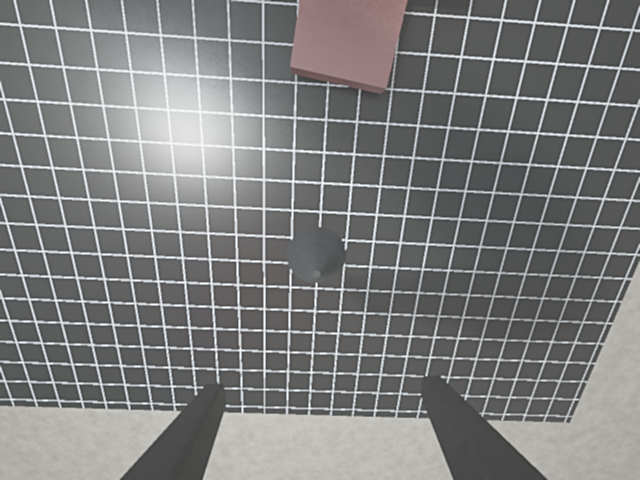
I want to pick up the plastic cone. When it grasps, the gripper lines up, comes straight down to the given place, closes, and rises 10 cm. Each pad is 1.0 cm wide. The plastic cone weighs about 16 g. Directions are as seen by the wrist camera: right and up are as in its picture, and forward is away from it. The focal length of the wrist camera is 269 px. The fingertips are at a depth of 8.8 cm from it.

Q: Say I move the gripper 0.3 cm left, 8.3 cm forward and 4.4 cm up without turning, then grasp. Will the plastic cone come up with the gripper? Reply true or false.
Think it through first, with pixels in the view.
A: Open fingertips: [266, 249] and [367, 246]
Their height above the table: 2.0 cm
Way in: clear.
The fingers overlap it by 0.3 cm from their tips.
They only catch its edge, so the first finger pushes it aside.
Answer: false
